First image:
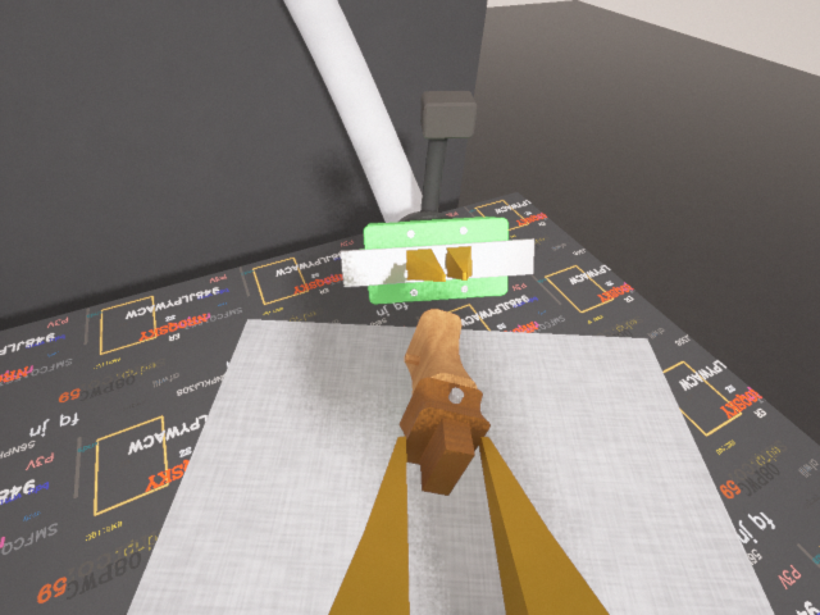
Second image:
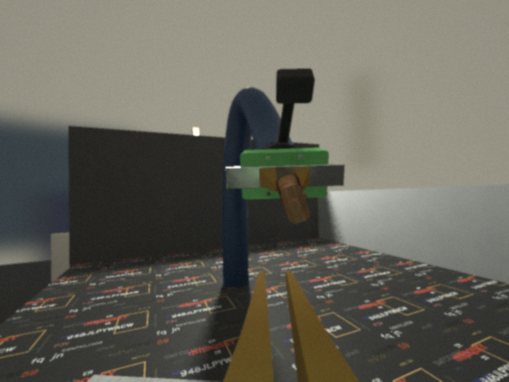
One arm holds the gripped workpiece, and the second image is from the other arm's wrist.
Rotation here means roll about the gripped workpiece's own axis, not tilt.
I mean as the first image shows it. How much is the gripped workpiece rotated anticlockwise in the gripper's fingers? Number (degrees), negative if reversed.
-17
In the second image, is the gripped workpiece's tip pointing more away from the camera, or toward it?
toward
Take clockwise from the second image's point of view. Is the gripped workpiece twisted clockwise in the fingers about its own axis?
no
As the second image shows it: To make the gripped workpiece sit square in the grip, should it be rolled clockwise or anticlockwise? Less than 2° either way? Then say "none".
clockwise
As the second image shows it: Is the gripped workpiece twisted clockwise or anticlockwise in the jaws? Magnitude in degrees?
anticlockwise, 17°
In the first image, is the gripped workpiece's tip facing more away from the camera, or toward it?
away
